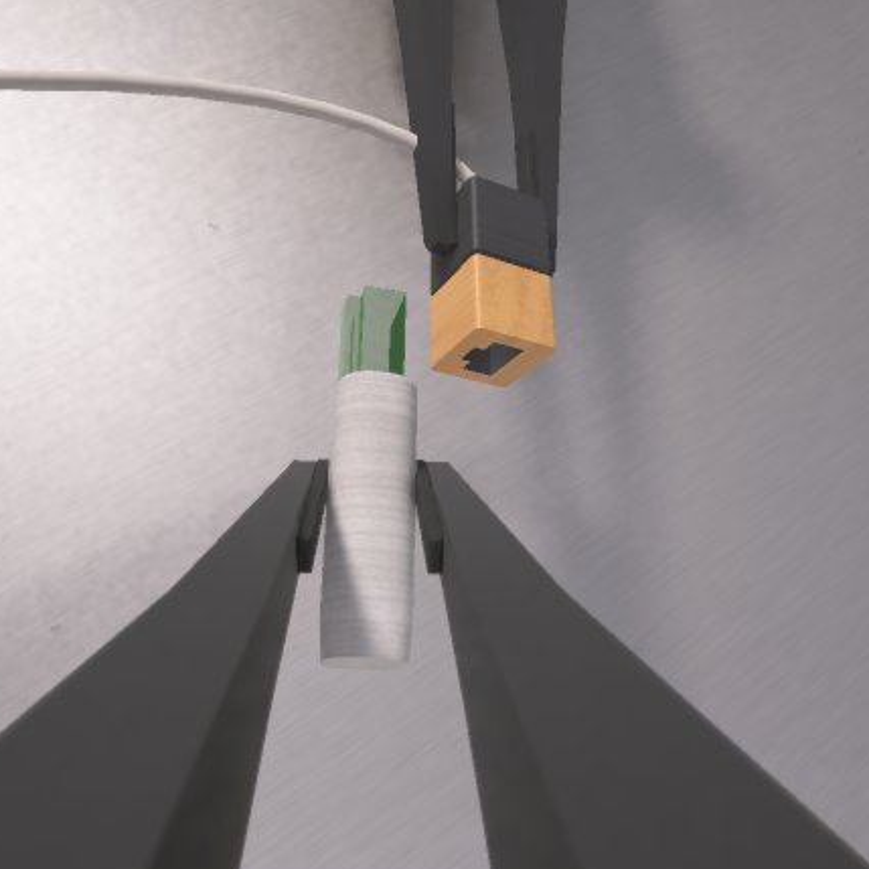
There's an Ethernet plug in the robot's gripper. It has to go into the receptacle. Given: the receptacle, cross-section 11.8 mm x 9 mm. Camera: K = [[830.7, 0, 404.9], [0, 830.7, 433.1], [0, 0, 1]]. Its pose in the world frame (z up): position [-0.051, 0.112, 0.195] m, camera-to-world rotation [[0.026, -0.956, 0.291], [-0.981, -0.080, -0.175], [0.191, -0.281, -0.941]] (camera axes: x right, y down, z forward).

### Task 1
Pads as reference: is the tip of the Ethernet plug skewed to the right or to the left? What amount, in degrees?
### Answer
1° right
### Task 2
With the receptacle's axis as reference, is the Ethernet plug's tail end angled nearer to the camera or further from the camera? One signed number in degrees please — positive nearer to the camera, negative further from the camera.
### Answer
-1
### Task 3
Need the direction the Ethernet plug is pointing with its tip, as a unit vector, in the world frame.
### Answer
[1.00, -0.01, -0.09]
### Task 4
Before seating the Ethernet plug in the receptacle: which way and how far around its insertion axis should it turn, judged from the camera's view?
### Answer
clockwise 13°
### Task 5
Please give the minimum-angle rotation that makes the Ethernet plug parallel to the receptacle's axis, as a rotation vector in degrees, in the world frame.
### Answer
[0, 1, 1]
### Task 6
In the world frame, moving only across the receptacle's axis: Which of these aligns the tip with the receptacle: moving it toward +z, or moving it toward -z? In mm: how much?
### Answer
22.1 mm -z
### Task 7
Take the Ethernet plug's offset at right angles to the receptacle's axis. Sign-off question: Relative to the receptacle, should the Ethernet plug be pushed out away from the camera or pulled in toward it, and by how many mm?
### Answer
Out away from the camera, 27.8 mm
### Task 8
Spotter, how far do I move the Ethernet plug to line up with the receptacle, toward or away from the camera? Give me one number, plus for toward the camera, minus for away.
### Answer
-27.8 mm
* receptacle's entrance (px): [492, 359]
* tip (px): [378, 306]
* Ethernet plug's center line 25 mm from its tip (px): [372, 451]
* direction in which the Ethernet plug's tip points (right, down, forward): [0.02, -0.93, 0.38]
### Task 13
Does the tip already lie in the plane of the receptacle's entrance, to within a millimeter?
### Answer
no
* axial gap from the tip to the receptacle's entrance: 5.0 mm
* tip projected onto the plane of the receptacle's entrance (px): [378, 280]
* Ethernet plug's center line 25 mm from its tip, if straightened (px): [375, 450]
